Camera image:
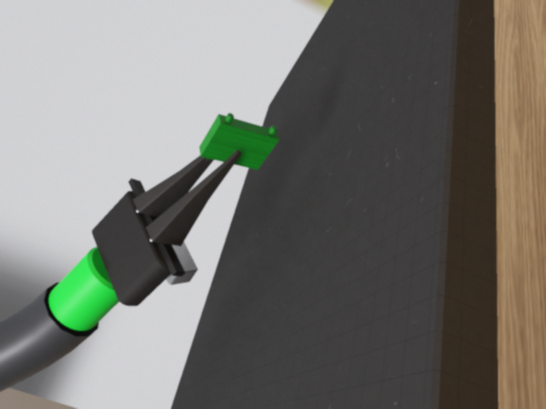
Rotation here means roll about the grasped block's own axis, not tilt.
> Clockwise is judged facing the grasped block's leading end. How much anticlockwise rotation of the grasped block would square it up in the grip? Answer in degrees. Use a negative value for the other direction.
16.7
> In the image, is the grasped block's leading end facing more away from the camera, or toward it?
Toward
